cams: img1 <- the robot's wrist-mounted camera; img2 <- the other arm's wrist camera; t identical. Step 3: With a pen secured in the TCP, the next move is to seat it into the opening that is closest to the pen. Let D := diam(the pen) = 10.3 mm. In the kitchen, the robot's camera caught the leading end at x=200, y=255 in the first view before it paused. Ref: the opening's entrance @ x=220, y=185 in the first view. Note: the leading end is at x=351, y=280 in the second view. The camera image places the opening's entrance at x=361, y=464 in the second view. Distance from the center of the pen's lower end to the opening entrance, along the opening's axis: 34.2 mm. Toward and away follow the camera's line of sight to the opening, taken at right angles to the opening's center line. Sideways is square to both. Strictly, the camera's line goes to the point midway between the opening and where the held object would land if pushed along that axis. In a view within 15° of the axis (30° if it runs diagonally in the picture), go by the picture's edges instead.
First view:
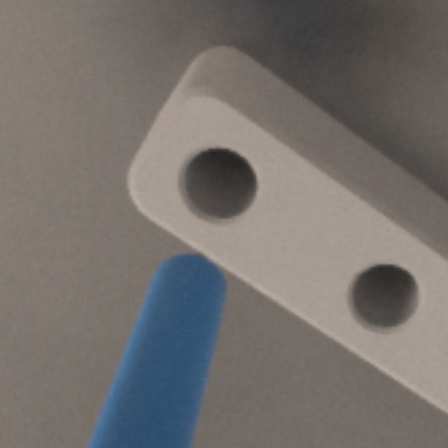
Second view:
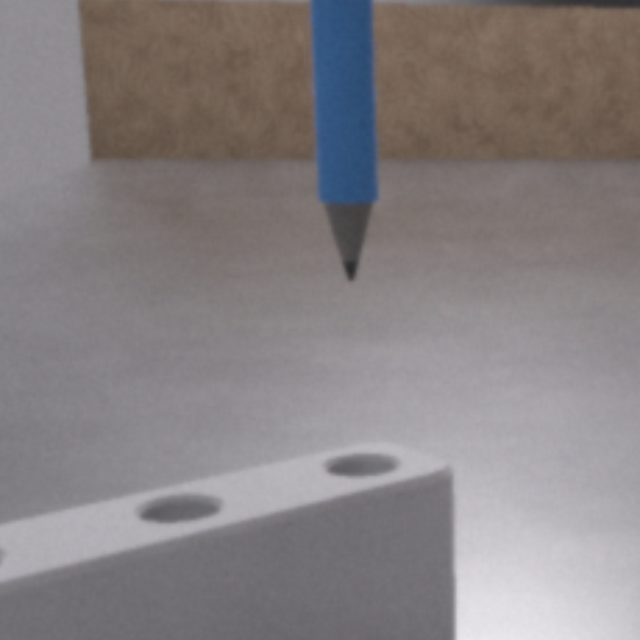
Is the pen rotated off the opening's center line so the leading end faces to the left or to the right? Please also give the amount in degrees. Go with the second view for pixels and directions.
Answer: 0 degrees
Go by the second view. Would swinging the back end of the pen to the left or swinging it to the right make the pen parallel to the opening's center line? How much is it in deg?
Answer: 0 degrees
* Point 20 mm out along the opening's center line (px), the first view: x=209, y=220
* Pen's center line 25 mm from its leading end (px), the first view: x=181, y=317
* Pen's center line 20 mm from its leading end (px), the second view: x=347, y=166
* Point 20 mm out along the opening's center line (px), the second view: x=358, y=358
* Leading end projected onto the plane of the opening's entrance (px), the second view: x=357, y=464
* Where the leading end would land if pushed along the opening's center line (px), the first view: x=220, y=189
